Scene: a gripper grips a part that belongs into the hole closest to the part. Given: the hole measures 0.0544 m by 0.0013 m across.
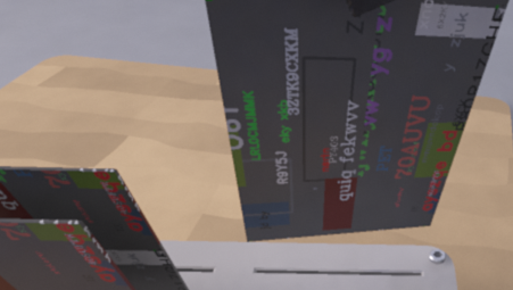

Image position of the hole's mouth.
(338, 271)
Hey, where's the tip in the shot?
(344, 232)
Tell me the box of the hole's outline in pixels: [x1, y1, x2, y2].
[257, 268, 418, 274]
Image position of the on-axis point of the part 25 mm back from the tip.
(351, 164)
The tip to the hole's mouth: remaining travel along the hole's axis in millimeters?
19 mm
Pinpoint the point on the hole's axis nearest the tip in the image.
(334, 232)
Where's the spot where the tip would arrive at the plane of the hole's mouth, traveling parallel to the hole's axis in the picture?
(347, 272)
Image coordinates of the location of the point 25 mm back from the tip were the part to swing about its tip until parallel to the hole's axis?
(338, 162)
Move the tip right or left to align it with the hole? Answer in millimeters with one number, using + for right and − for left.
-3
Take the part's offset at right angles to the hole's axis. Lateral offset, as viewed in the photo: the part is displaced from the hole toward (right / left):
Right
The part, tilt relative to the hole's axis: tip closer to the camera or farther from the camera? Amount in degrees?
2° farther
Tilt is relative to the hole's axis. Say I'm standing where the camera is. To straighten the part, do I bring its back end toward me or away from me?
Away
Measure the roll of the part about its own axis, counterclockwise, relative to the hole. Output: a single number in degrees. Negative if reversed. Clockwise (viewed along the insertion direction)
15
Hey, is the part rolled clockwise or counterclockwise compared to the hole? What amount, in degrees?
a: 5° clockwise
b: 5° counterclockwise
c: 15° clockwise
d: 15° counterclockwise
d
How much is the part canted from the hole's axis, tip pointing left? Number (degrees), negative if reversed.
7
